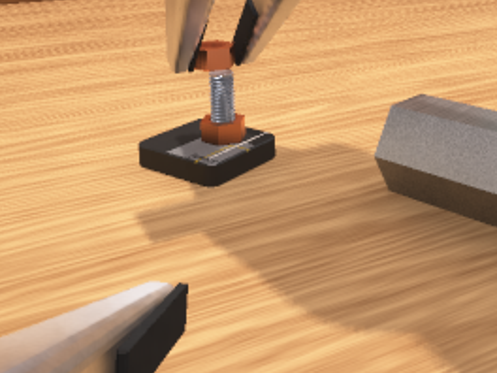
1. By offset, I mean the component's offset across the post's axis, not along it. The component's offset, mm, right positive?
-3.1 mm
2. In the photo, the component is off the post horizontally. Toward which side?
The left side
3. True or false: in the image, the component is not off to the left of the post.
False
